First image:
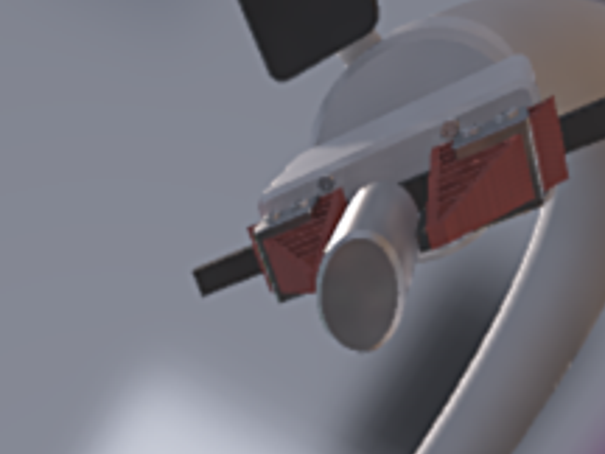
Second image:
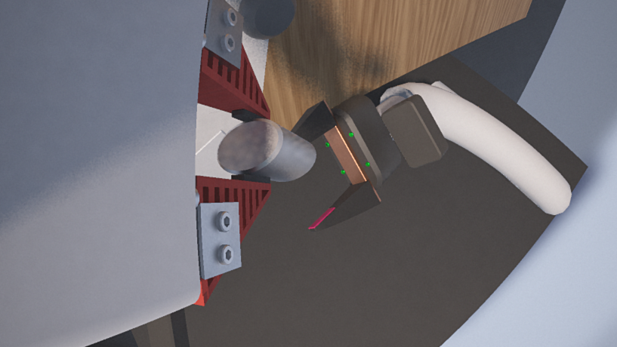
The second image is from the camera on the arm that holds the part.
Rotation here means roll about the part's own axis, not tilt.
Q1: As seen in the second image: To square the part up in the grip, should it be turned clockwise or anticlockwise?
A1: Clockwise

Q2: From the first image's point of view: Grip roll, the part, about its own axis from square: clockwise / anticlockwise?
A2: Clockwise

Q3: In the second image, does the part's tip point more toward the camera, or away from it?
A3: Away

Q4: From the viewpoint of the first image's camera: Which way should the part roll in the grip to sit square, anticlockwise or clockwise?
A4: Anticlockwise
